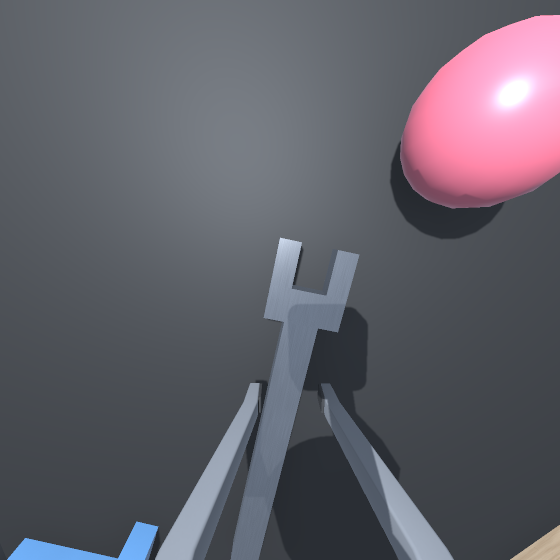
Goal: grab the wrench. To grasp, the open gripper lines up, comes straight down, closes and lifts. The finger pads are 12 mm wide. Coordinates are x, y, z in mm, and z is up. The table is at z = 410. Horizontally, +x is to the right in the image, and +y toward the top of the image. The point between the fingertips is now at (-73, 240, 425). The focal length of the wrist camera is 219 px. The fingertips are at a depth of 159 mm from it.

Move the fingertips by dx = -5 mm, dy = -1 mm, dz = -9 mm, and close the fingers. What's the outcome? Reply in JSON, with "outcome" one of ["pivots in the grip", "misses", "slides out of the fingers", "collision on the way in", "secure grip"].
{"outcome": "pivots in the grip"}

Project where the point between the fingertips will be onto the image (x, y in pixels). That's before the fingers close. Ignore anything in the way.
(282, 382)

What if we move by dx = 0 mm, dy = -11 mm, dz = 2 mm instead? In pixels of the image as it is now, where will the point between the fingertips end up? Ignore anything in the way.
(290, 405)
